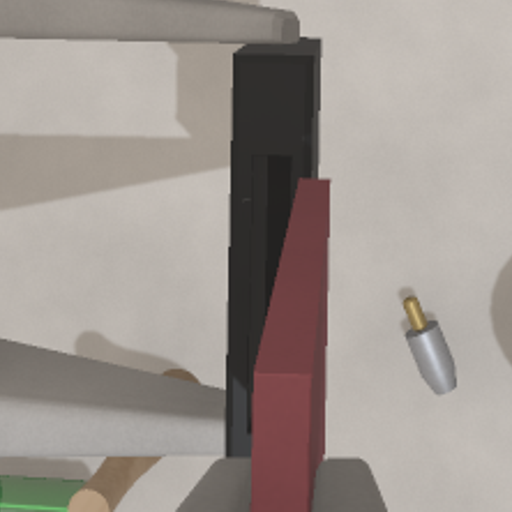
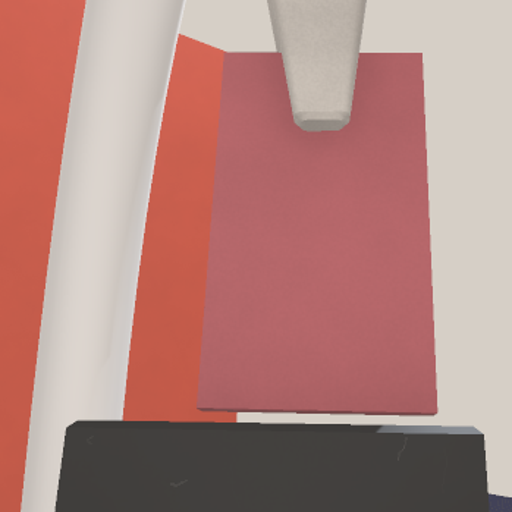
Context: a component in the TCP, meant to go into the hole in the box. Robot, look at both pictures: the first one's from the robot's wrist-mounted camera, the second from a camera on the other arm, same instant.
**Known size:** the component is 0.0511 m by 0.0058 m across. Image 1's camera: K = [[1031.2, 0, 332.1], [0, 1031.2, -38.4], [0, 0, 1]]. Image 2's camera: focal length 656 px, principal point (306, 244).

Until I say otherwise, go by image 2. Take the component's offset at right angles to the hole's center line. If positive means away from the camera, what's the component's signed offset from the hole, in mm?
+8.2 mm
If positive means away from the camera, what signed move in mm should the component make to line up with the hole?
-8.2 mm
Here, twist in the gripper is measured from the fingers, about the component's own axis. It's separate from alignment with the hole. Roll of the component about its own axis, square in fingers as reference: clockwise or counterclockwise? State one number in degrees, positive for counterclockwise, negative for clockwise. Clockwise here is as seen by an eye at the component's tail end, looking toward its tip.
-1.7
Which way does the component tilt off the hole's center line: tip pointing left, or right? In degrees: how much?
left, 0.3°
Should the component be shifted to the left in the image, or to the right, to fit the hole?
It should be shifted to the left.
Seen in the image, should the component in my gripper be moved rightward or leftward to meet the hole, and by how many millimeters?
Leftward, 2.7 mm
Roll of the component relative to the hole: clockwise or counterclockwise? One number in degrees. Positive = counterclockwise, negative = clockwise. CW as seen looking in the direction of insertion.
0.0
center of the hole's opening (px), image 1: (269, 294)
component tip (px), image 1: (312, 315)
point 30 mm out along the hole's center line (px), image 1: (254, 355)
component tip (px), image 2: (316, 412)
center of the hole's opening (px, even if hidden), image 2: (303, 426)
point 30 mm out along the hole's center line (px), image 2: (305, 283)
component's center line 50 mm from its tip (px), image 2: (320, 199)
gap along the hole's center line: 3.4 mm
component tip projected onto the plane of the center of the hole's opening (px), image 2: (316, 429)
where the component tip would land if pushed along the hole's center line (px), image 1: (312, 309)
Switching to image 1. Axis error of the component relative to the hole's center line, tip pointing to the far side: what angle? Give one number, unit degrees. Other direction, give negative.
-0.3
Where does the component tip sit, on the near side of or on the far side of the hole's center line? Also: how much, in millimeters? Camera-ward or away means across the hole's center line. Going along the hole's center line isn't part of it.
far side, 1.2 mm
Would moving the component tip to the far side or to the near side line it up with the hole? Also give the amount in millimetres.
near side, 1.2 mm
